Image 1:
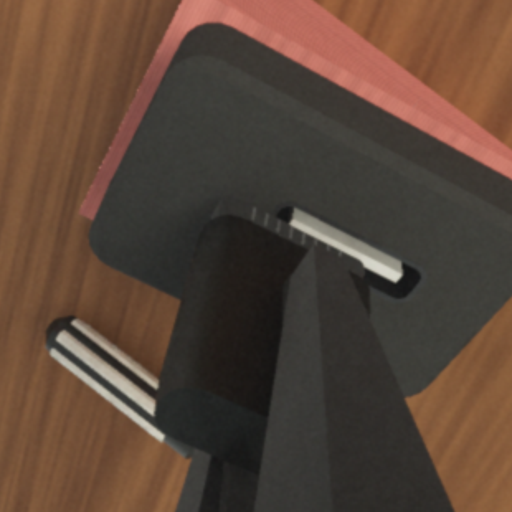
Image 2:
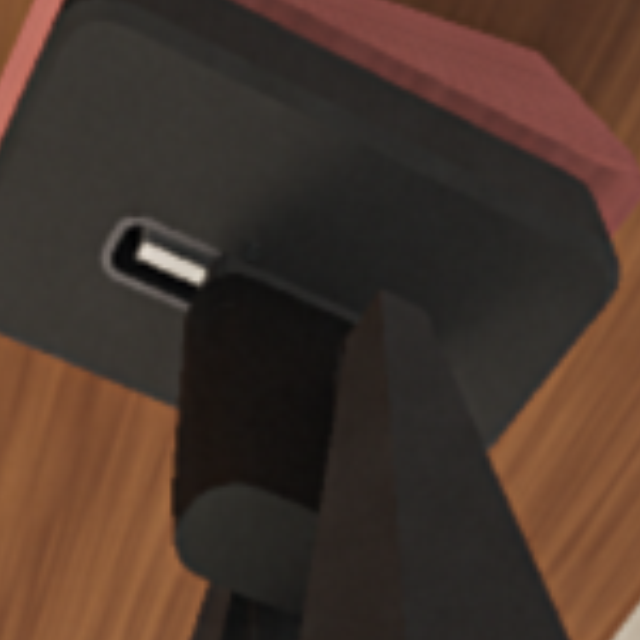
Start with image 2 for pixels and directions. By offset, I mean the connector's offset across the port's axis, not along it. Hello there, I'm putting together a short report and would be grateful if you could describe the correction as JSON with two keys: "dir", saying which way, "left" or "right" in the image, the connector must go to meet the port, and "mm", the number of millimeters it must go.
{"dir": "left", "mm": 10.0}

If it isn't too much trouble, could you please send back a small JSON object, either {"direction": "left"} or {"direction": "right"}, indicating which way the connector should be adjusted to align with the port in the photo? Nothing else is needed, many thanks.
{"direction": "left"}

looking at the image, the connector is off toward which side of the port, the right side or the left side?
the right side

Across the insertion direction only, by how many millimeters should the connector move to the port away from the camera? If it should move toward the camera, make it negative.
-2.6 mm

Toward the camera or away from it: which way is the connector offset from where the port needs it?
Away

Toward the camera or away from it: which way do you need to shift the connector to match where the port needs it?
Toward

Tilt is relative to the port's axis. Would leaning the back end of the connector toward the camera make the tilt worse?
Yes

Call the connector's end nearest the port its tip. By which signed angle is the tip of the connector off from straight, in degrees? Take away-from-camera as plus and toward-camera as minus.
+4°

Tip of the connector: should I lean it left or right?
Right.
